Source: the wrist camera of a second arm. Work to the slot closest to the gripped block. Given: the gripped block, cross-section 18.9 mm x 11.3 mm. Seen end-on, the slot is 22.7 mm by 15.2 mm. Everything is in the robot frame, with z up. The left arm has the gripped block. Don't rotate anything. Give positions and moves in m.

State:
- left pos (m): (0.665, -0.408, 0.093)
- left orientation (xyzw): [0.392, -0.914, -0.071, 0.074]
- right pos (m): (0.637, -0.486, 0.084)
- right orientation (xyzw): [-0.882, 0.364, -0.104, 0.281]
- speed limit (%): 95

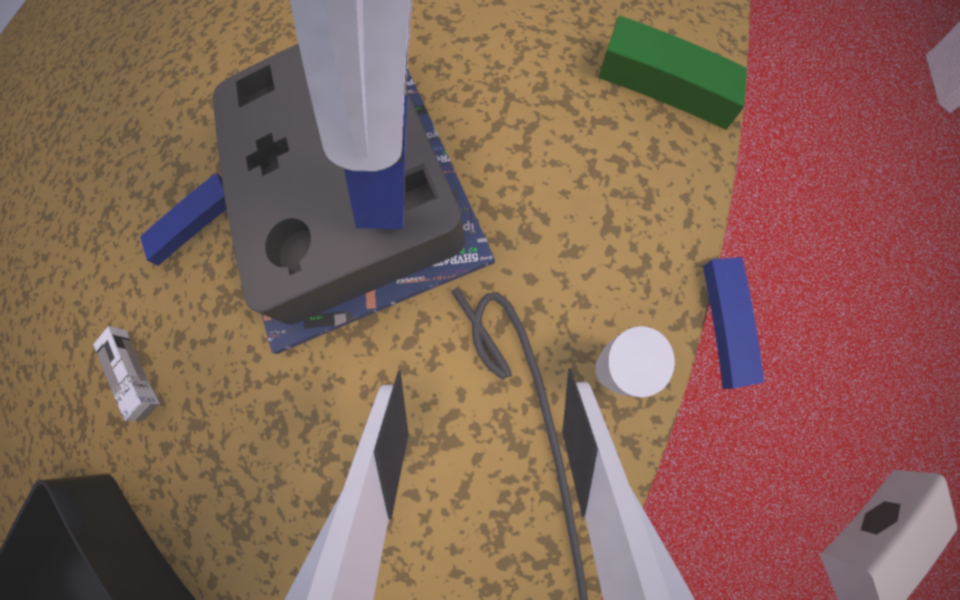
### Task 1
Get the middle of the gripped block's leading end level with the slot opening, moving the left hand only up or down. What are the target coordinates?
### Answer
(0.665, -0.408, 0.085)
